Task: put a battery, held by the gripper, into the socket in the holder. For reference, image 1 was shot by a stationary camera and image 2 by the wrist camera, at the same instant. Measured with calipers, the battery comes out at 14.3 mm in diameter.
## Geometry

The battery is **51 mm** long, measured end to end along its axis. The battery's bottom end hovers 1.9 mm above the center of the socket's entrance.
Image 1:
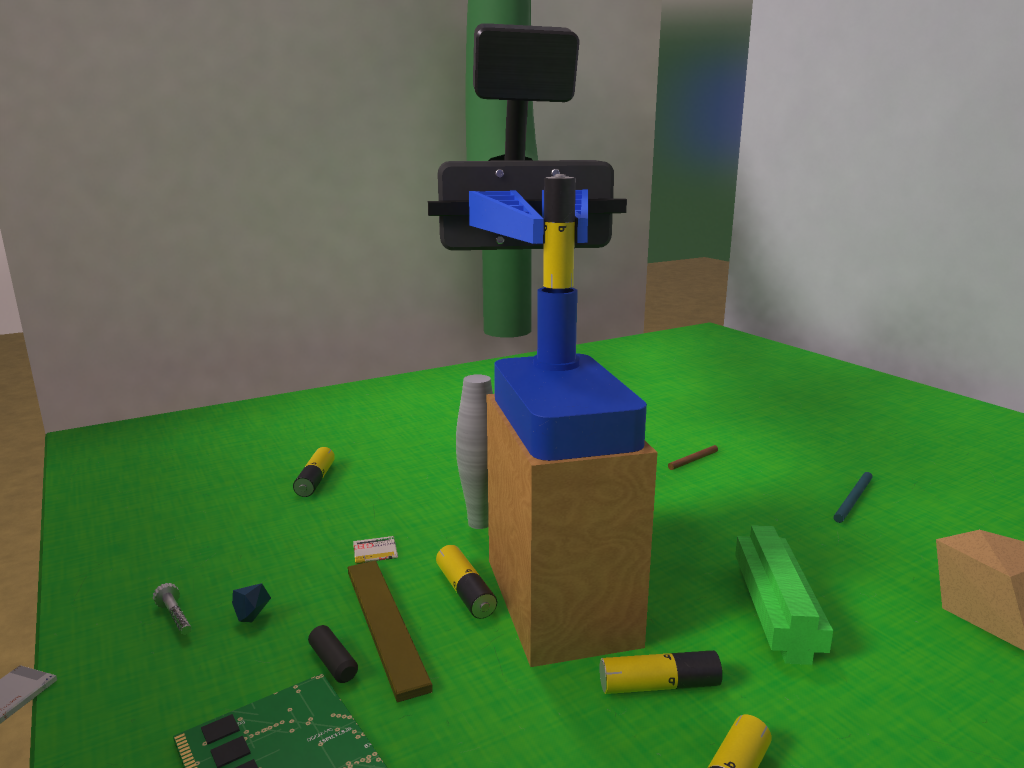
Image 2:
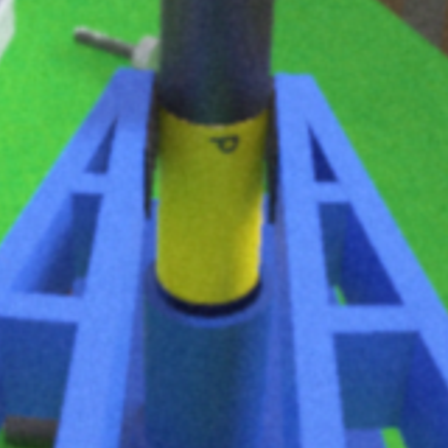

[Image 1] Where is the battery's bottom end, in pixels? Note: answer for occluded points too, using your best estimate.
[558, 286]
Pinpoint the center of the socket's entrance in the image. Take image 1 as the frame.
[557, 290]
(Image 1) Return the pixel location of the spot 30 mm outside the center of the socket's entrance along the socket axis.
[558, 226]
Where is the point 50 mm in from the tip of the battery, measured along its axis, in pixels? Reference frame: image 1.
[560, 177]
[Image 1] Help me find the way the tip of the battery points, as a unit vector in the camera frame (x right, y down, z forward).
[0.00, 0.95, 0.32]
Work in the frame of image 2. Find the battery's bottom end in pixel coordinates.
[207, 272]
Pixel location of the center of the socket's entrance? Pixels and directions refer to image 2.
[208, 282]
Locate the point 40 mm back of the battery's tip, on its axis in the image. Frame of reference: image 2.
[215, 33]
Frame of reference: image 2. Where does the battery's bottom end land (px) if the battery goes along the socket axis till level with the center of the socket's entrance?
[207, 281]
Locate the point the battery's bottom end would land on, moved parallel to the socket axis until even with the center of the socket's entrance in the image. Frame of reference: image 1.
[558, 290]
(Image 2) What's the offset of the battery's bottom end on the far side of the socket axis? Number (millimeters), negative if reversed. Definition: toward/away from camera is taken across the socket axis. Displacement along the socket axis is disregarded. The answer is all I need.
0.3
